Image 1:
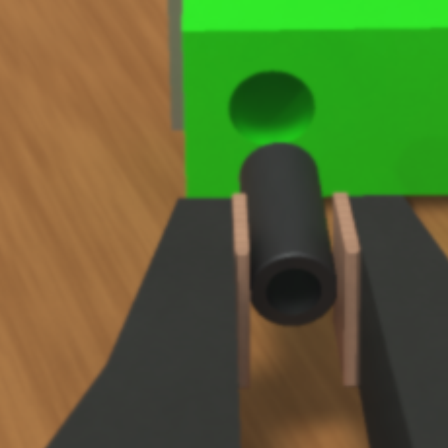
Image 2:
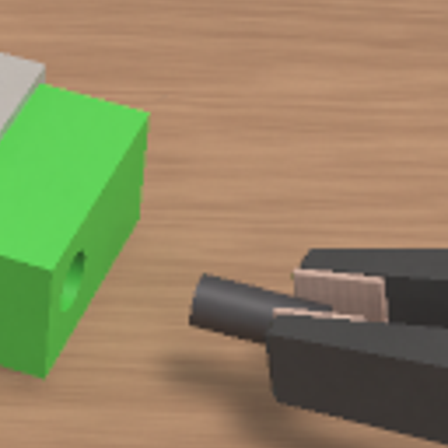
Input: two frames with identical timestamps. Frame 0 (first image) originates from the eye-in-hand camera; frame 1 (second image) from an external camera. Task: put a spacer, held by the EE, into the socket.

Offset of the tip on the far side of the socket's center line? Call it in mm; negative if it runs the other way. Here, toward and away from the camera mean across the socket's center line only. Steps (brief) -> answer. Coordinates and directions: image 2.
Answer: Image 2: tip at (197,299), socket at (73,281)
Image 1: tip at (278,176), socket at (271,108)
Let g be the gap along the axis, d the offset away from image 2's camera, and s the offset downward in image 2
s ≈ -2.9 mm
In image 2 it looks 20.1 mm out along the axis: 0.97 g + 0.24 d = 20.1
In image 1 it looks 0.2 mm across the axis (right is positive): 0.69 d - 0.72 s = 0.2
Solving: g = 21.4 mm, d = -2.7 mm
=> -2.7
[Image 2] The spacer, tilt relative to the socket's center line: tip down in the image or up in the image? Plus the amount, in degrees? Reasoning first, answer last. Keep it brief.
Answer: Tip at (197,299)
10 mm back along its center line: (257,315)
If it were straight, that would be at (257,317)
The difference has a component of 2.4 px up in the image
At about 6.25 px/mm, that's 2.4 / 6.25 = 0.4 mm
Its rear end leans asin(0.4 / 10) = 2° that way, so its tip points down in the image
=> Down, 2 degrees
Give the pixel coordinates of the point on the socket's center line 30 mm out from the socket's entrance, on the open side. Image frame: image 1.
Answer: (282,253)
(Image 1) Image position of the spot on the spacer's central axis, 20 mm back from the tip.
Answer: (292,284)
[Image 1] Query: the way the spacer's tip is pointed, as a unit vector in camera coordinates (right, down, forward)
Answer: [-0.05, -0.42, 0.91]
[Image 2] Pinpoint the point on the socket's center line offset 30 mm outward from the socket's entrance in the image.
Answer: (246,333)
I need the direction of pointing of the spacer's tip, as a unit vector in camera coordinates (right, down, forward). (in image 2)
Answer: [-0.92, -0.24, 0.31]
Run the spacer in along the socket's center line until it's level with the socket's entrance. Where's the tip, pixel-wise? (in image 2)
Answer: (74,263)
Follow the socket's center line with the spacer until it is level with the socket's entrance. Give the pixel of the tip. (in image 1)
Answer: (271,80)
